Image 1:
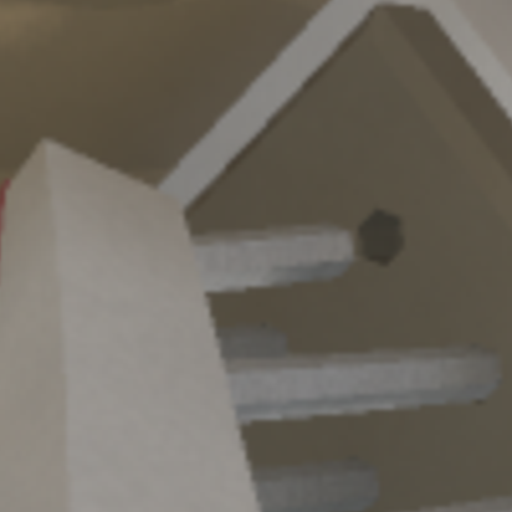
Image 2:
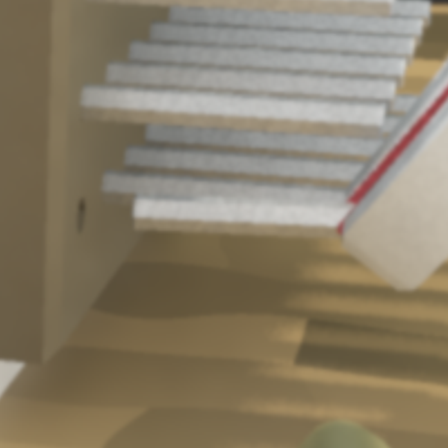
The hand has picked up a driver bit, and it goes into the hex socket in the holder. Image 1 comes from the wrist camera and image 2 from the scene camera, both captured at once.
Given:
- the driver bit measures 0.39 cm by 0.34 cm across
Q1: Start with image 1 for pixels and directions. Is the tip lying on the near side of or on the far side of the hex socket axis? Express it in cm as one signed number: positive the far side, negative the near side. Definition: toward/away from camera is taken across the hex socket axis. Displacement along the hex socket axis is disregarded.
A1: -0.02
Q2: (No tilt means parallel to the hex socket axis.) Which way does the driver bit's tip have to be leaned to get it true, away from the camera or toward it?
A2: Away
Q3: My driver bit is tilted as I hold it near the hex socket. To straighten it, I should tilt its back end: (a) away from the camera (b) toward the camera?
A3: b
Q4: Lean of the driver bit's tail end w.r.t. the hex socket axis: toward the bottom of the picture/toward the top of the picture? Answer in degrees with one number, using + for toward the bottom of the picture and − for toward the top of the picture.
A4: 4
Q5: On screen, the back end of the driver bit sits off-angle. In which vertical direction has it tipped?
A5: Down
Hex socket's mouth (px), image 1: (381, 237)
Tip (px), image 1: (336, 249)
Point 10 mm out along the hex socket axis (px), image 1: (298, 237)
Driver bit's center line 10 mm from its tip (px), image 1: (240, 259)
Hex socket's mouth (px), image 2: (81, 215)
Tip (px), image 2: (133, 211)
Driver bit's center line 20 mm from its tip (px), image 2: (318, 219)
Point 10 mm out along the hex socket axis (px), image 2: (170, 222)
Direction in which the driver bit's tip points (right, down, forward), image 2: [-0.98, -0.07, 0.18]
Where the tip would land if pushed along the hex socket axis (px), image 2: (82, 207)
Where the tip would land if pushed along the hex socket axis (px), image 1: (383, 249)
